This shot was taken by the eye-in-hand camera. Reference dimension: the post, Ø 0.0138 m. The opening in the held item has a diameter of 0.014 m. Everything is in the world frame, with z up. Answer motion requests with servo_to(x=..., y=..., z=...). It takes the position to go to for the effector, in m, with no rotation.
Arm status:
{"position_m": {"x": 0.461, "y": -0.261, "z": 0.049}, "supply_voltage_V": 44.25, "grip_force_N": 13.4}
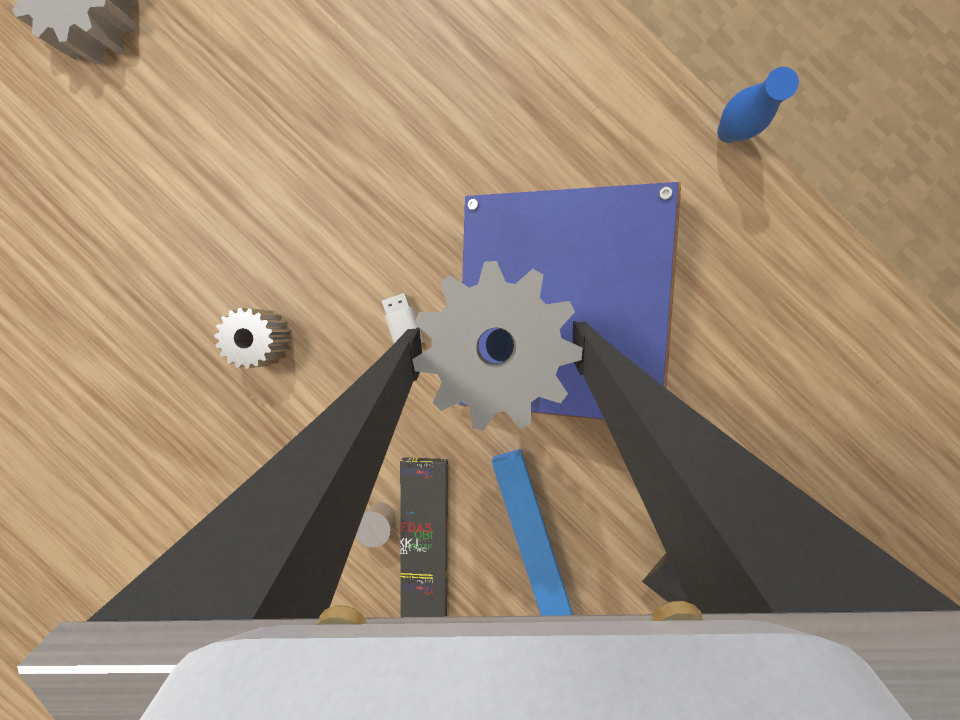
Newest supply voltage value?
44.25 V

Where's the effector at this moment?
{"x": 0.461, "y": -0.261, "z": 0.049}
